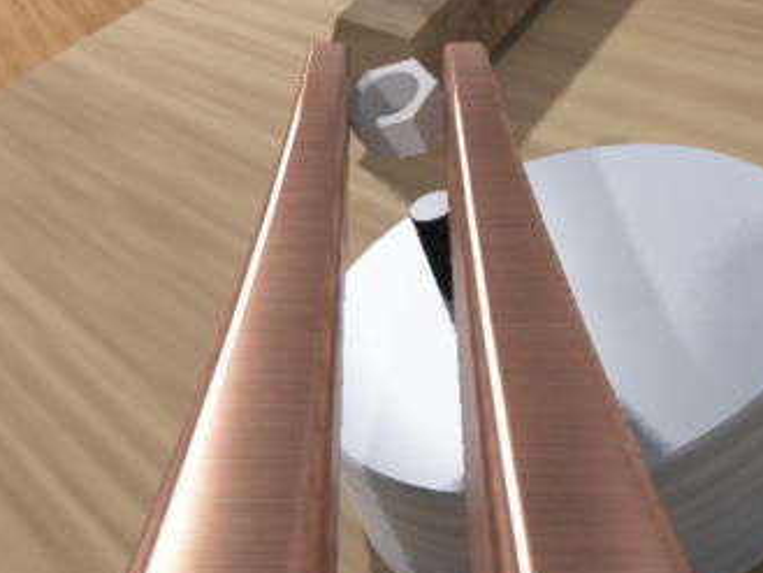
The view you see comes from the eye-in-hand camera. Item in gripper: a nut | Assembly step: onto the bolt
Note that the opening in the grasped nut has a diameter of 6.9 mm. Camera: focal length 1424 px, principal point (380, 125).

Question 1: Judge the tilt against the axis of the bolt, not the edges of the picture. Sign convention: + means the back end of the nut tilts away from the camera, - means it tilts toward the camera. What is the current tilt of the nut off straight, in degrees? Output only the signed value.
-11
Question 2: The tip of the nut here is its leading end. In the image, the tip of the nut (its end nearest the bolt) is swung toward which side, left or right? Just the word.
right
